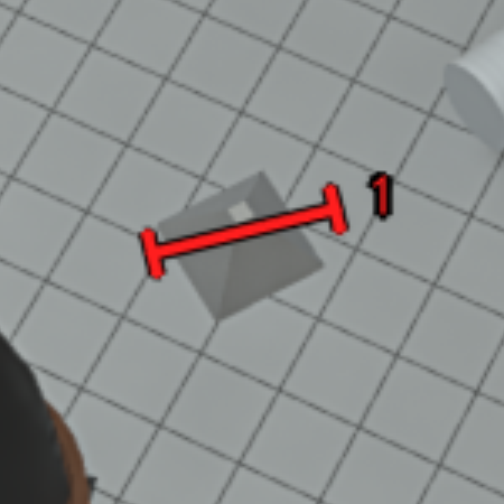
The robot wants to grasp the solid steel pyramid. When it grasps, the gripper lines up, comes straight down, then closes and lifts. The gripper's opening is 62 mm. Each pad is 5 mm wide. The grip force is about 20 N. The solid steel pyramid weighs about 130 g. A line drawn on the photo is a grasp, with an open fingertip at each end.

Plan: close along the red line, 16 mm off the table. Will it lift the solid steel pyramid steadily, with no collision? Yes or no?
No
